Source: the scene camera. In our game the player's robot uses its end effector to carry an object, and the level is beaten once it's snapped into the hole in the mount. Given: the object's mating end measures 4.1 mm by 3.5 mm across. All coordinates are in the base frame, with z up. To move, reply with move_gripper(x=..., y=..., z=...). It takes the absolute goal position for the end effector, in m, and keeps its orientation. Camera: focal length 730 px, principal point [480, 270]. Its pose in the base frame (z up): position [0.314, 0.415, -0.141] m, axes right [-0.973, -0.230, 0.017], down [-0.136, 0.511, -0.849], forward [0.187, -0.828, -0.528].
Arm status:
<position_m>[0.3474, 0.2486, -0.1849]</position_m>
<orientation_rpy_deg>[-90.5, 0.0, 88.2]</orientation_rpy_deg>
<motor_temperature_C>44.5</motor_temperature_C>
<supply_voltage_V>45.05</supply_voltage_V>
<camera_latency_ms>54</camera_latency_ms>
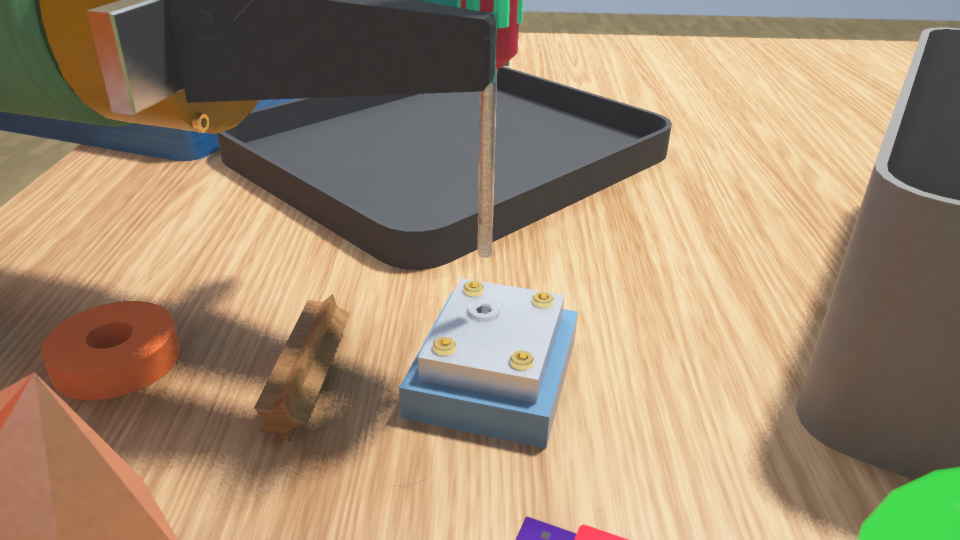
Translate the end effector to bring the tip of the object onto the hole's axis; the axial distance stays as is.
move_gripper(x=0.3473, y=0.2487, z=-0.1849)
